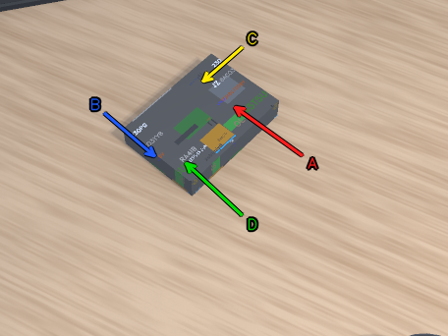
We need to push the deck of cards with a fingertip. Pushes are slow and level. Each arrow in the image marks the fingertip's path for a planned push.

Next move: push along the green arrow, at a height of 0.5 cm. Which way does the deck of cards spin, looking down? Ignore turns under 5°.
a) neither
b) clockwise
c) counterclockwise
b
